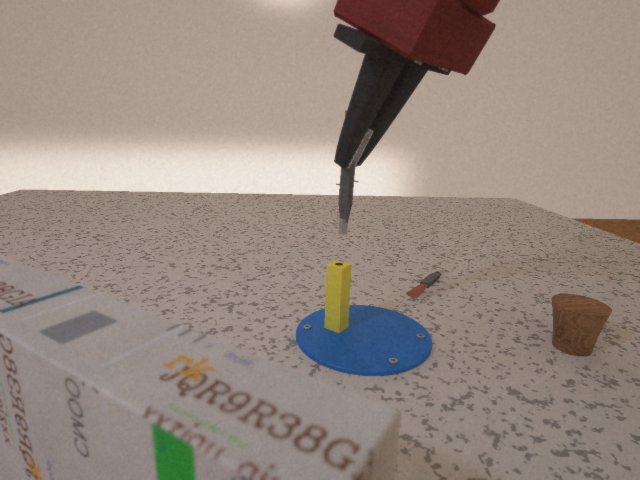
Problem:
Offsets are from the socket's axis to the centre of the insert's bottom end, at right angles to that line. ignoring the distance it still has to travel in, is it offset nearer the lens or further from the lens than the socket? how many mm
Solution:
nearer the lens, 9.9 mm

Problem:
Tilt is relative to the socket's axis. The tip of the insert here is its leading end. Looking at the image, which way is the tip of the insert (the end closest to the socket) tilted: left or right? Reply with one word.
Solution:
left

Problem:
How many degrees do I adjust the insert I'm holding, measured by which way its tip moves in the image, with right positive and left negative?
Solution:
2°

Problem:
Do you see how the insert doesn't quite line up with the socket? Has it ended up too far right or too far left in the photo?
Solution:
It's ended up too far right.

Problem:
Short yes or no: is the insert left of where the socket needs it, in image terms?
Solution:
No
